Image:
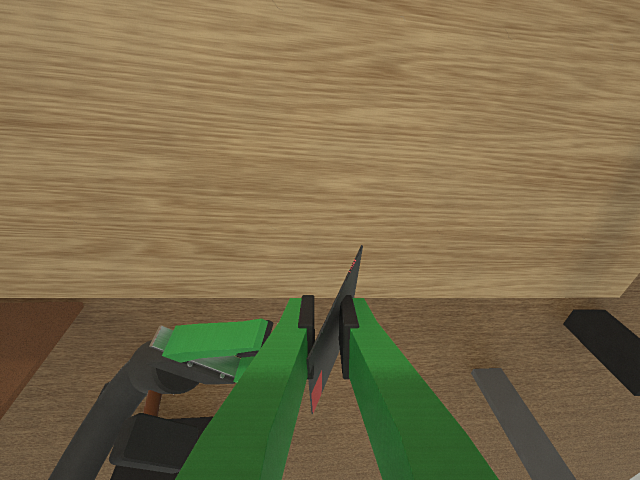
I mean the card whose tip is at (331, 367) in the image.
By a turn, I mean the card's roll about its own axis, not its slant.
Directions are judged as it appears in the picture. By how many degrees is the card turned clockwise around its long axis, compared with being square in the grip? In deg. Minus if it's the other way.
24.7
